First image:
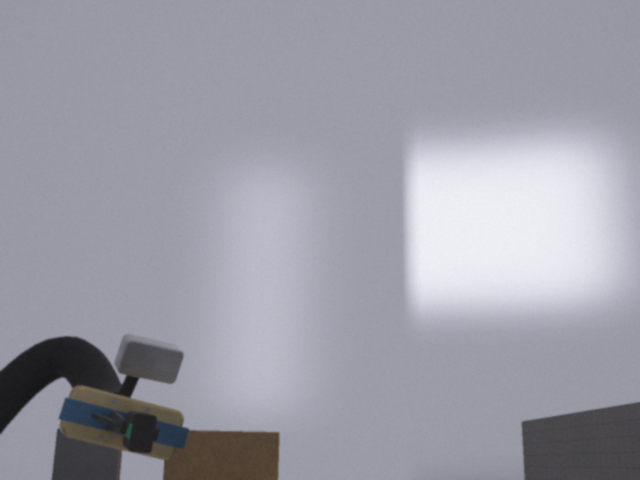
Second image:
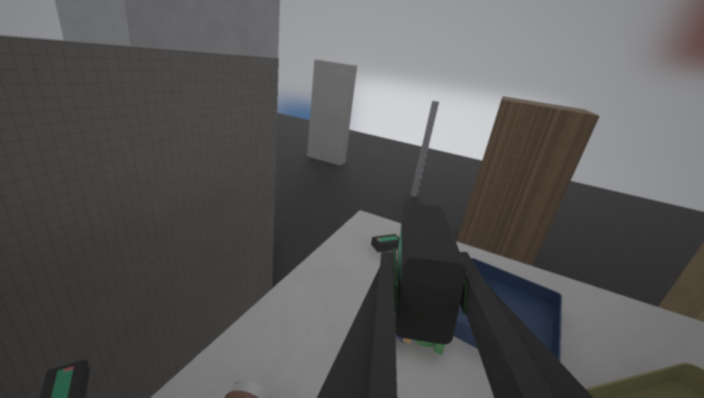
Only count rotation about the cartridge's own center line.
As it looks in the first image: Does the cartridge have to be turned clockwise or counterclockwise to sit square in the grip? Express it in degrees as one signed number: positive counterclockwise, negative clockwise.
-7
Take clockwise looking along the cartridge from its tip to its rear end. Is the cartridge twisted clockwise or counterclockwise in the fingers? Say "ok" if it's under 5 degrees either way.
counterclockwise
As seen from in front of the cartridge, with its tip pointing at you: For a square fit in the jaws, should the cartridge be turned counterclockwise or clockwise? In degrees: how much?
clockwise, 7 degrees
